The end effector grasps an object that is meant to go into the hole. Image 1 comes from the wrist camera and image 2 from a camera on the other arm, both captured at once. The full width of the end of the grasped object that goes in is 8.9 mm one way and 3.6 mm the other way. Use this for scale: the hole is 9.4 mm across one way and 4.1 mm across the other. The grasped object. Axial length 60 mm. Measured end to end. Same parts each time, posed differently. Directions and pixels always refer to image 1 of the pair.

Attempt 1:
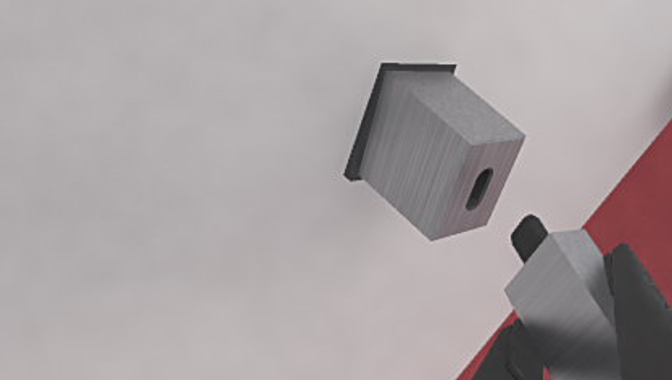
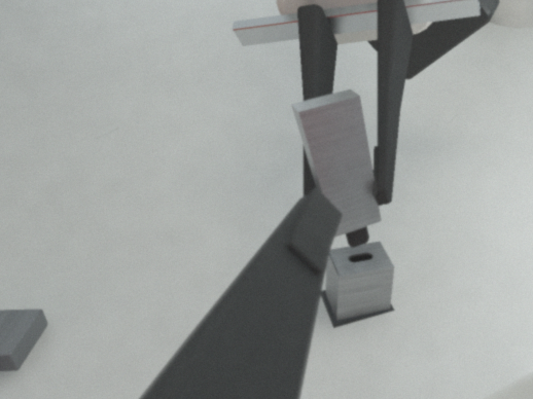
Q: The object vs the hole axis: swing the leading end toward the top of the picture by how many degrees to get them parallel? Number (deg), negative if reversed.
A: -16
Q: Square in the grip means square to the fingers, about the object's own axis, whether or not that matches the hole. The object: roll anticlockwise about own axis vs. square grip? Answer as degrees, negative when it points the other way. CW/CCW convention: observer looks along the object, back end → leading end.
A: 28
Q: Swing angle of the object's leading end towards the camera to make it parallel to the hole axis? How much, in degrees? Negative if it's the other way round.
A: 3
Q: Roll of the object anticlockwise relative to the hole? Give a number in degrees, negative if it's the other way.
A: 1

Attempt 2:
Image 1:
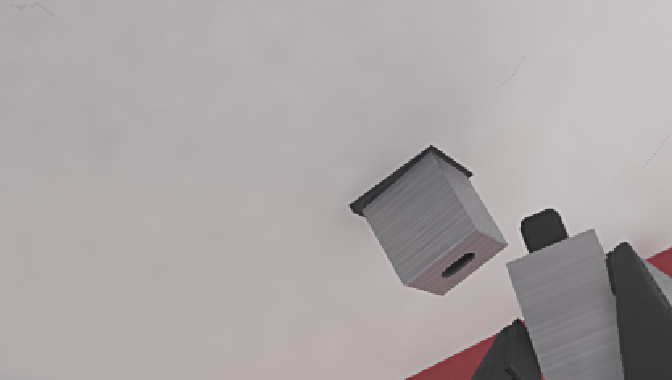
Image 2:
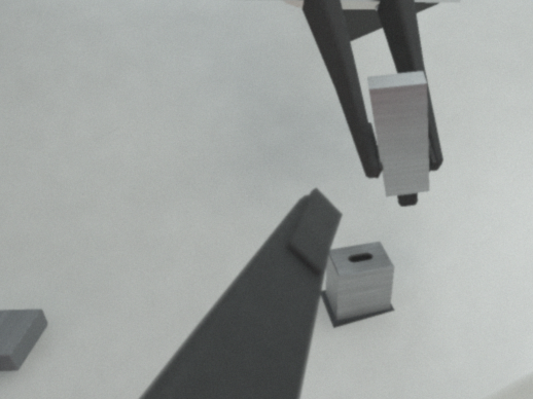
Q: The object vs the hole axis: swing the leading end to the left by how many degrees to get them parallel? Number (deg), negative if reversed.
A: 10
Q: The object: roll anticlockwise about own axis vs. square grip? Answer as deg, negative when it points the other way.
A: -15
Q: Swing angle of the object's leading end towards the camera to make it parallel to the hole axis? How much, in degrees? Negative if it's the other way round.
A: -2
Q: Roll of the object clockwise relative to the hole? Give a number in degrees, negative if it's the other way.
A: 15
